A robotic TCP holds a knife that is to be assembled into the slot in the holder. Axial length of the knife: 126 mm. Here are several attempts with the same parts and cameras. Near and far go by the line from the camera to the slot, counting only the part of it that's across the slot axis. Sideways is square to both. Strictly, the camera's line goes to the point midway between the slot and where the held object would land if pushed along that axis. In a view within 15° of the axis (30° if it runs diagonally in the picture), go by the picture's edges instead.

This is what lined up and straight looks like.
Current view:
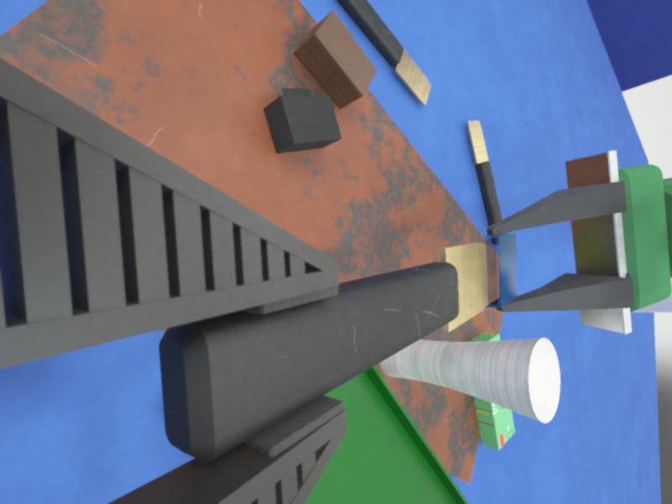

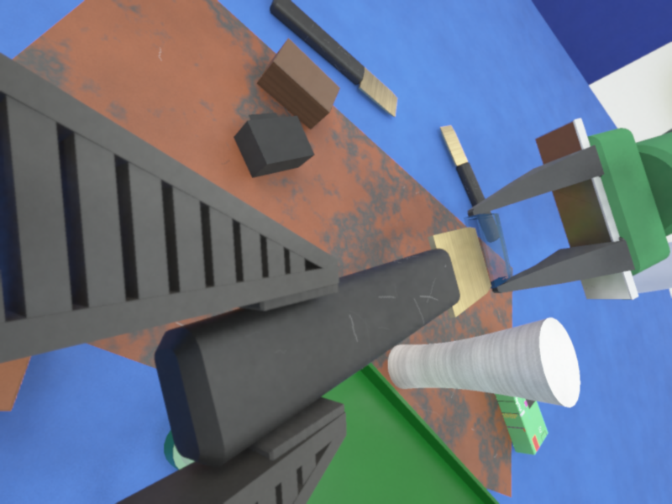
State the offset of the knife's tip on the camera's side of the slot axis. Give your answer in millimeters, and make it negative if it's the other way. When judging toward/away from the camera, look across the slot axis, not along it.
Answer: 1.1
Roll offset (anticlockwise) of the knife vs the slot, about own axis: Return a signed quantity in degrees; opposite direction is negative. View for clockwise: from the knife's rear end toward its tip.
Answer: 2
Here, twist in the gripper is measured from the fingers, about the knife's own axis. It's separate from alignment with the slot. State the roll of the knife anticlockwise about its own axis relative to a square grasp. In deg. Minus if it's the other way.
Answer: 12
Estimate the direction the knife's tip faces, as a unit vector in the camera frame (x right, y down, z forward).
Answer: [0.61, -0.13, 0.78]

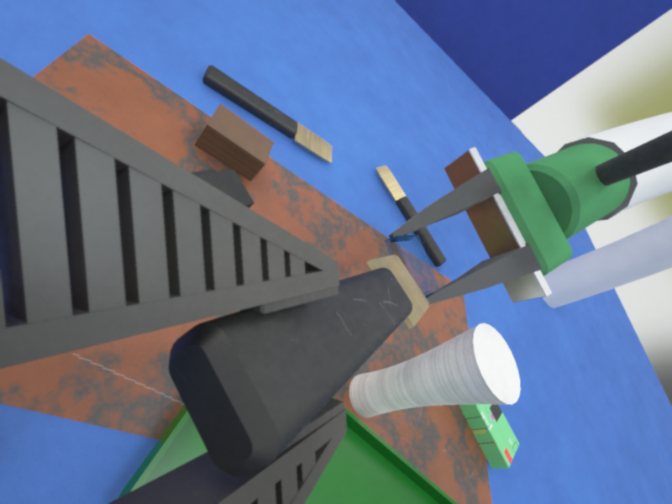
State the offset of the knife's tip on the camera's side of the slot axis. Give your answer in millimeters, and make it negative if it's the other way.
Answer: 4.4
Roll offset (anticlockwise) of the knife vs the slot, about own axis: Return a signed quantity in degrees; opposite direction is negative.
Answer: 12
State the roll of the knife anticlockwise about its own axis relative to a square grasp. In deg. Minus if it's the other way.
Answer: 32
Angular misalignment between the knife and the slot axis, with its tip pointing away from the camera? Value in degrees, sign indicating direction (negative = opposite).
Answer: 11
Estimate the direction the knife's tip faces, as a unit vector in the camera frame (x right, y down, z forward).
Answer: [0.37, -0.04, 0.93]

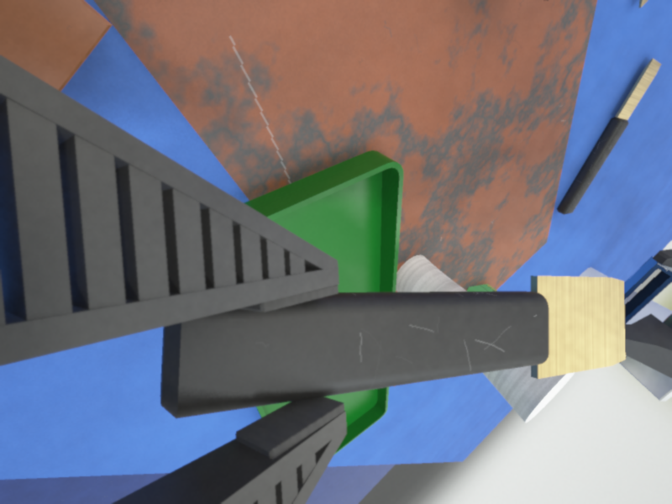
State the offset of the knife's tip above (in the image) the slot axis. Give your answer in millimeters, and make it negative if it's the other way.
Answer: -2.9
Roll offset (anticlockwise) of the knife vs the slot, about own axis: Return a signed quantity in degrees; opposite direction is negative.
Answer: 40
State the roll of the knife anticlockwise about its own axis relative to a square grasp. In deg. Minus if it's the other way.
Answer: 3
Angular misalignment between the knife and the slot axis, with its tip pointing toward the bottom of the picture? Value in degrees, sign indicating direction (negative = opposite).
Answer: 5
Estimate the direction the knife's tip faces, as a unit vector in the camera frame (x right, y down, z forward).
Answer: [0.89, 0.04, 0.45]

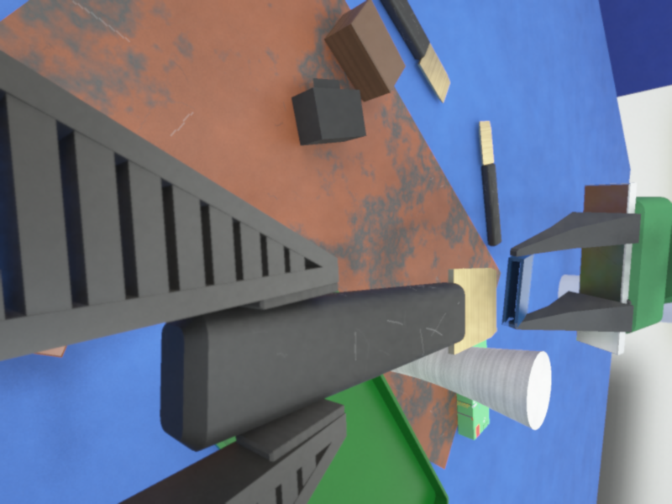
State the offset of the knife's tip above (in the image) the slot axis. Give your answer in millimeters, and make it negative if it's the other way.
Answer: 0.0
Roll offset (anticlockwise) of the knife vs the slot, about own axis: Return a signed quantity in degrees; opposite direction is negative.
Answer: 7
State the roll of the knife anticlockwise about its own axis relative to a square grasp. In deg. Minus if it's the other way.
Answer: 0
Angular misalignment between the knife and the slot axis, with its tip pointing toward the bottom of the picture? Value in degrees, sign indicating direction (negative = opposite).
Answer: 5
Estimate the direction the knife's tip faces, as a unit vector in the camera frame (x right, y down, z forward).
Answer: [0.65, 0.02, 0.76]

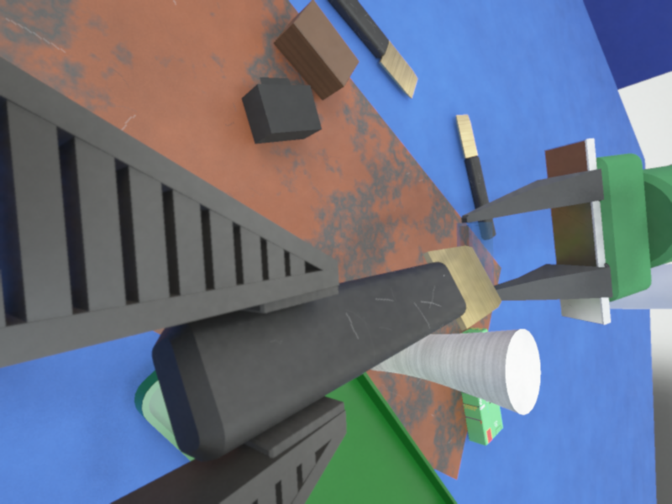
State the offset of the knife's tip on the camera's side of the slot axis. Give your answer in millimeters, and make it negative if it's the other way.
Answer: 5.7
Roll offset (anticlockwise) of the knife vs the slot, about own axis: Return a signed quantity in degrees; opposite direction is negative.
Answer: 27
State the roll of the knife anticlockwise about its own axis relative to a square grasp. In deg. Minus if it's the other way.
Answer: 27
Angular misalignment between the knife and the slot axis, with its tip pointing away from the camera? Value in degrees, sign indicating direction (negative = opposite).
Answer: 0
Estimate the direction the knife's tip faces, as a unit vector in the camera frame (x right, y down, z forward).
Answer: [0.62, -0.07, 0.78]

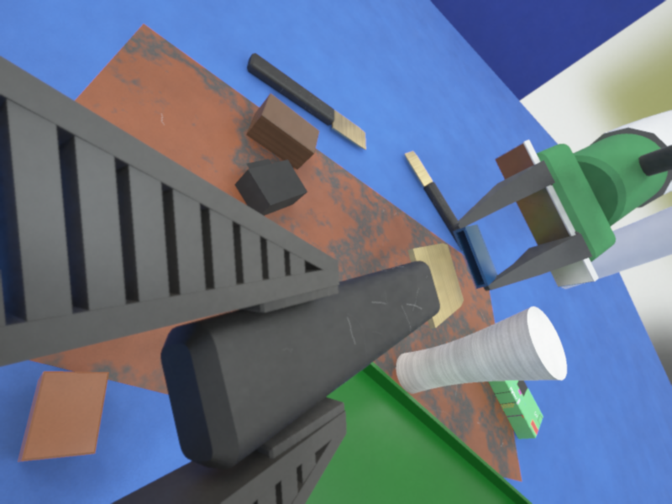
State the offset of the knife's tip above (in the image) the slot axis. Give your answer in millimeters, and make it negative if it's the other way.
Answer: -2.4
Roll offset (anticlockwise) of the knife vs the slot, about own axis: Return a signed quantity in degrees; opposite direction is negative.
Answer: -4
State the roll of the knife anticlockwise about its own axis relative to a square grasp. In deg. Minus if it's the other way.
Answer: 14
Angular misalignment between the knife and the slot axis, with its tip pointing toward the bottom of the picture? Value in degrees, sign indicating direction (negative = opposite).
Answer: 2
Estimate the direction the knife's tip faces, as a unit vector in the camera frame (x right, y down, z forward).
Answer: [0.53, -0.07, 0.85]

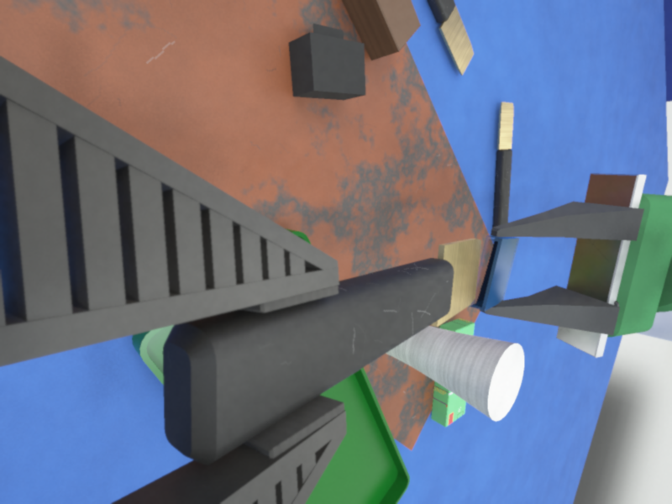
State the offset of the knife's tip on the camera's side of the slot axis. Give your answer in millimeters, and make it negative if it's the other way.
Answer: -1.5
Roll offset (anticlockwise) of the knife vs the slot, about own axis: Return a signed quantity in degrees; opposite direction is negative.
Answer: 6
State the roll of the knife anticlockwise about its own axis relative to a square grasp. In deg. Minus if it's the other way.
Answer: -8
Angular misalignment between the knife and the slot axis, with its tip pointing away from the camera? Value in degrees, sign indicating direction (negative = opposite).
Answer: 1
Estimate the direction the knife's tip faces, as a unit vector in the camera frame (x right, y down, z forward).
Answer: [0.60, -0.09, 0.80]
